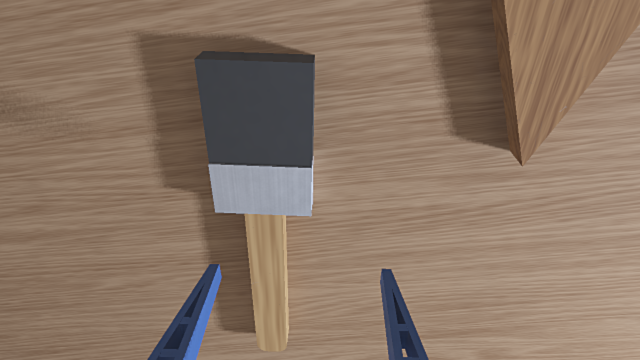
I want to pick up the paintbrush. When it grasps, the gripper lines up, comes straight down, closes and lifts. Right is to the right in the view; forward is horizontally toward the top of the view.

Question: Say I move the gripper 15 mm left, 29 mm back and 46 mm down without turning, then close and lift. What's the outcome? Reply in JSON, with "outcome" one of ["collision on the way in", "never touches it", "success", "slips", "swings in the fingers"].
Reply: {"outcome": "never touches it"}

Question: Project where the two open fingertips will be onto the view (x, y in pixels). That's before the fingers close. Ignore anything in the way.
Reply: [221, 245] and [336, 248]

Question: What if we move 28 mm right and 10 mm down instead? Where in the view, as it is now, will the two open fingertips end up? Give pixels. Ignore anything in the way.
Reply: [302, 252] and [454, 256]

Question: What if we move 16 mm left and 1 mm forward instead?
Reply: [174, 267] and [334, 272]

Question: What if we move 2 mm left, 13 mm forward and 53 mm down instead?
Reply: [241, 163] and [367, 166]

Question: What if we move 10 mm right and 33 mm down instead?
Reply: [263, 215] and [397, 218]

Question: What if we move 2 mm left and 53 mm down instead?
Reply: [245, 187] and [366, 190]
